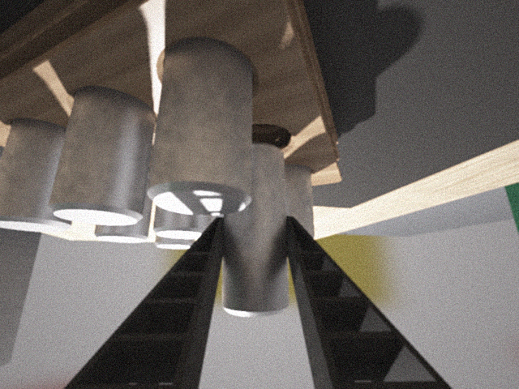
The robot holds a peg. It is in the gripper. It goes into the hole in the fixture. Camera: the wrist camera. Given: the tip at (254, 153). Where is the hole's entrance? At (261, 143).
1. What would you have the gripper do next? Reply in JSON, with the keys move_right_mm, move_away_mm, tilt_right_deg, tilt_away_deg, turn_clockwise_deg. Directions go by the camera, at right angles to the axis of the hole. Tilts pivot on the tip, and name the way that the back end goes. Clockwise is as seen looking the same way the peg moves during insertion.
{"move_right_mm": 3.7, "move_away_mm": -0.4, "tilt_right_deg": -1, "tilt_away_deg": -5, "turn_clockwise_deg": 0}
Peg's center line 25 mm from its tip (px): (254, 200)
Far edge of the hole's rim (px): (261, 156)
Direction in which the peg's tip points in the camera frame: [-0.01, -0.98, 0.20]
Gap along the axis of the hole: 5 mm
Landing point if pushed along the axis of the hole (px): (254, 143)
